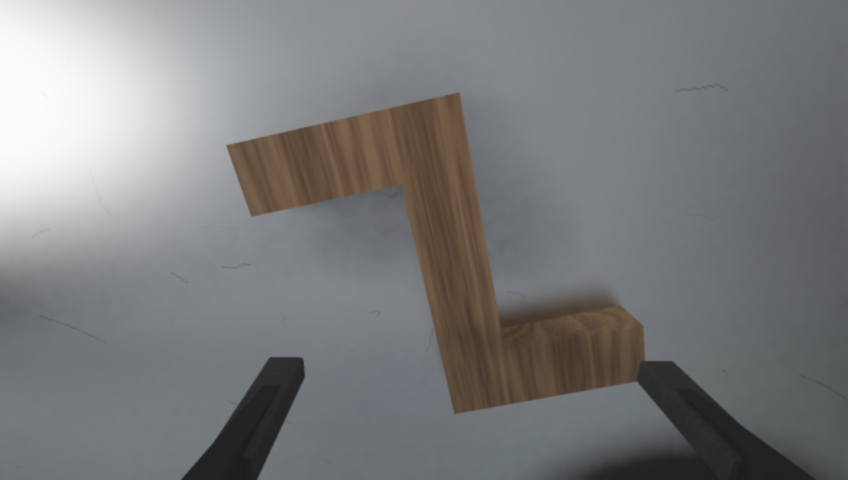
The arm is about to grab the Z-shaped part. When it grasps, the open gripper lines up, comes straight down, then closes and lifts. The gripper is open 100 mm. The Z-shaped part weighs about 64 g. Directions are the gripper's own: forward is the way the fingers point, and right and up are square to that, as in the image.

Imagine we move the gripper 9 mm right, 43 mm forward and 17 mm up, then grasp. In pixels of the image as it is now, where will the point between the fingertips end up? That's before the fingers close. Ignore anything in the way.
(483, 264)

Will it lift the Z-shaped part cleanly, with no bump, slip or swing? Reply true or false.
true
